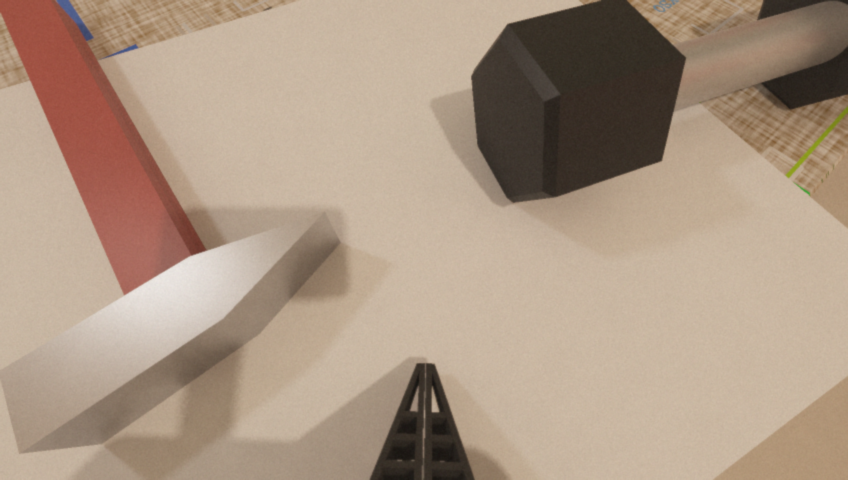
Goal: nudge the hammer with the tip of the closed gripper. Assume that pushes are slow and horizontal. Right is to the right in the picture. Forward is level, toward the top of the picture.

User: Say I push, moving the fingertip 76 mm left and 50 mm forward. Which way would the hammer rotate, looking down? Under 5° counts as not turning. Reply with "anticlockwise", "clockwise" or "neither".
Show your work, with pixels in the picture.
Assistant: The push goes from (425, 368) to (226, 230).
In the picture, it goes mostly left.
The center of mass is at (167, 294). Projected to the push's height, it's at (179, 299).
The push's line passes above the center of mass.
Pushing left, above the center of mass, turns it counterclockwise.
Answer: anticlockwise

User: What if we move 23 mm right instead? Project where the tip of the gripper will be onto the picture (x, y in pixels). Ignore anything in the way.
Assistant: (496, 368)

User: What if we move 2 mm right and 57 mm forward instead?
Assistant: (430, 213)

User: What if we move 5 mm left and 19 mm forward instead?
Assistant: (411, 309)

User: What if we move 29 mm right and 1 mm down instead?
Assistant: (514, 368)
